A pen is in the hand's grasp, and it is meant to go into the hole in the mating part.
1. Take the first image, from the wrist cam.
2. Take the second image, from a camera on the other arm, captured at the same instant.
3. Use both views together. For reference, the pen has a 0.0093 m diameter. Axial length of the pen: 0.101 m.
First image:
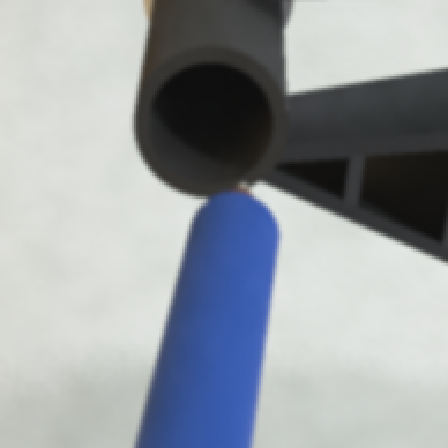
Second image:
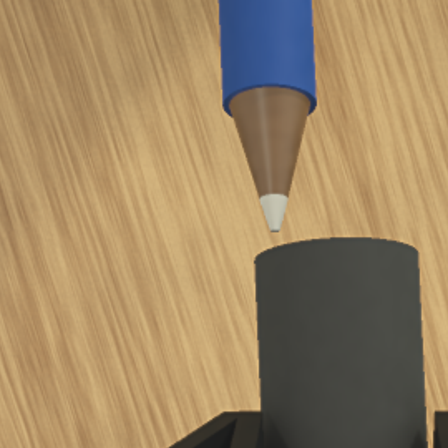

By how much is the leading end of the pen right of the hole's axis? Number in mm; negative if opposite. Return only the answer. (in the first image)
3.7

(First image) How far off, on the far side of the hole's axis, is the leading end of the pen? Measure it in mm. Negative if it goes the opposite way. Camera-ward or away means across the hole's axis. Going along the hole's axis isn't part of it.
6.1

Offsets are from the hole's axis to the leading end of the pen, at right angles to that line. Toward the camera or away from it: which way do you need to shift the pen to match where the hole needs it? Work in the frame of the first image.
Toward
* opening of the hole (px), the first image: (210, 124)
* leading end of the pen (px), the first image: (243, 188)
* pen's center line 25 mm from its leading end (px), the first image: (224, 288)
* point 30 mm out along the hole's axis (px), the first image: (203, 241)
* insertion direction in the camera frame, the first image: [0.05, -0.59, 0.81]
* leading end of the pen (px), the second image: (275, 231)
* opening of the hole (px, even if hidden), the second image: (336, 258)
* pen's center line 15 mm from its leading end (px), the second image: (268, 83)
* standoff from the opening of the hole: 2.0 mm
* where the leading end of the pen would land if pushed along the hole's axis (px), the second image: (276, 250)
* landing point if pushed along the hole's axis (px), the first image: (243, 181)
